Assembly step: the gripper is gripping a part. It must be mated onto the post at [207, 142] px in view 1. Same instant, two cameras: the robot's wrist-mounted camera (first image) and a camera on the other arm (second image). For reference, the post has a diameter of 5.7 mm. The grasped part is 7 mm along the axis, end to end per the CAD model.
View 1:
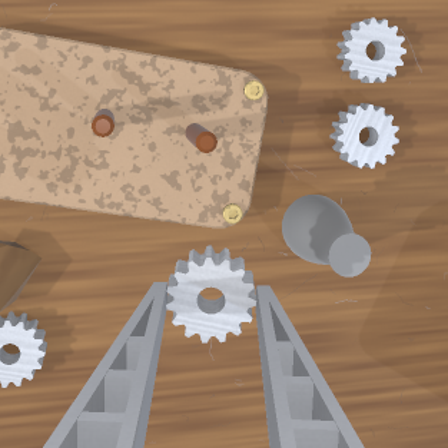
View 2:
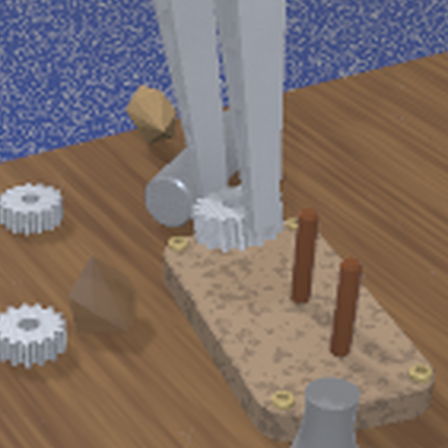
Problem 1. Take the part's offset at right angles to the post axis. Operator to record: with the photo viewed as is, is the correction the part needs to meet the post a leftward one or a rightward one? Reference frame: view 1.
Rightward
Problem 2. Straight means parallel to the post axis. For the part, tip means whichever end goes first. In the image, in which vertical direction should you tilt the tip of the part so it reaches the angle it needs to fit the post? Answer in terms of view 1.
Down
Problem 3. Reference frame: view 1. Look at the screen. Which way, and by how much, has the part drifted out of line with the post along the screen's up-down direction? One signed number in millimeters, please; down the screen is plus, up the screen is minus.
+33 mm
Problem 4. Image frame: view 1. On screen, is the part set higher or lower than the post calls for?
lower
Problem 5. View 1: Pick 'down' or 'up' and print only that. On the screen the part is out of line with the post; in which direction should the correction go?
up
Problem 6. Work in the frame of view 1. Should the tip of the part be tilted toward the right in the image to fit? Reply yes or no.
no
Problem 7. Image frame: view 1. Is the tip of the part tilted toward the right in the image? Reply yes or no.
yes
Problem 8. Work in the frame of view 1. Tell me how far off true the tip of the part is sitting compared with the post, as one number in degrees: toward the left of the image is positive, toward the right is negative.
-9°
